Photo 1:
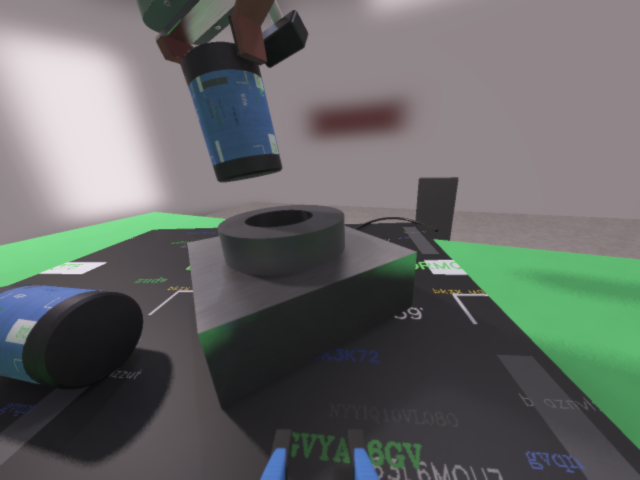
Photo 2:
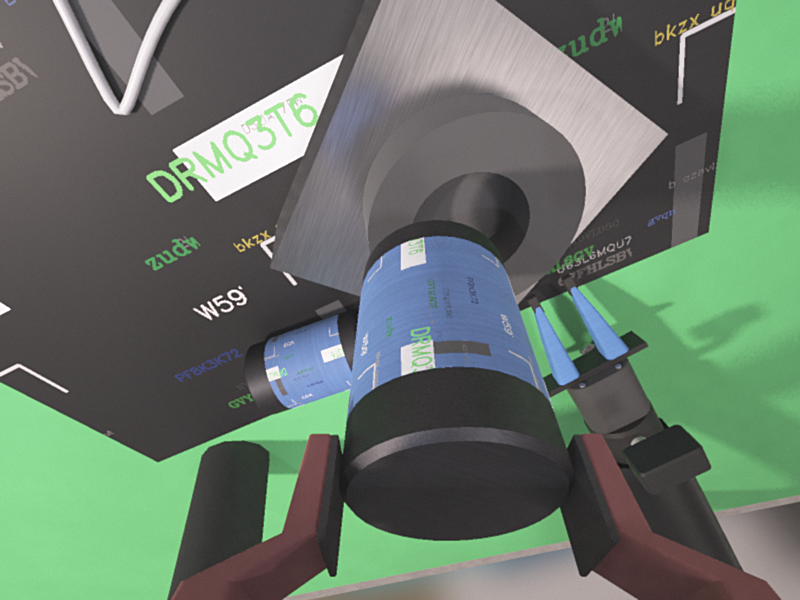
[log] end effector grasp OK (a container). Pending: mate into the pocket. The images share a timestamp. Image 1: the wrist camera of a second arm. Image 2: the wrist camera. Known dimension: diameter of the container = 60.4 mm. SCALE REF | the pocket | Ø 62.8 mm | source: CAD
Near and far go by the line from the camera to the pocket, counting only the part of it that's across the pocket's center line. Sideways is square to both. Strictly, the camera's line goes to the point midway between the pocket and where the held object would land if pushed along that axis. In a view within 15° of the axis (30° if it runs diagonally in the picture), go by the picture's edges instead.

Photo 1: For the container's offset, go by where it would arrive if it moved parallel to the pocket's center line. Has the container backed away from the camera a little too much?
Yes
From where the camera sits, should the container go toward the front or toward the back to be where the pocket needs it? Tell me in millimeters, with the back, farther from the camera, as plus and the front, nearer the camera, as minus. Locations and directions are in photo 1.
-20 mm
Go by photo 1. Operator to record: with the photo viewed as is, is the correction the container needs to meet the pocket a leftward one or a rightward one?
Rightward
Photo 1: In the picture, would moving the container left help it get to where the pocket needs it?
No
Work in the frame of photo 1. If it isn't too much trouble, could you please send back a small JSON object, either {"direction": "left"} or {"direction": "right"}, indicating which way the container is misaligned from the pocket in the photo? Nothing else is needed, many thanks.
{"direction": "left"}
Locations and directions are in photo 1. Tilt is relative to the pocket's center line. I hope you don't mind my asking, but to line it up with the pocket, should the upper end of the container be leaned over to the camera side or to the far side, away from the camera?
Camera side
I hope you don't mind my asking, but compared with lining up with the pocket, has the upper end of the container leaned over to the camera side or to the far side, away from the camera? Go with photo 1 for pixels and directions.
Far side
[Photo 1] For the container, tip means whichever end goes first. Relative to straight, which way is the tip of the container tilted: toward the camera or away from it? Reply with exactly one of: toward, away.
toward
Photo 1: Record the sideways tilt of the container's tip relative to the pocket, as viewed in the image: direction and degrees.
Right, 6°
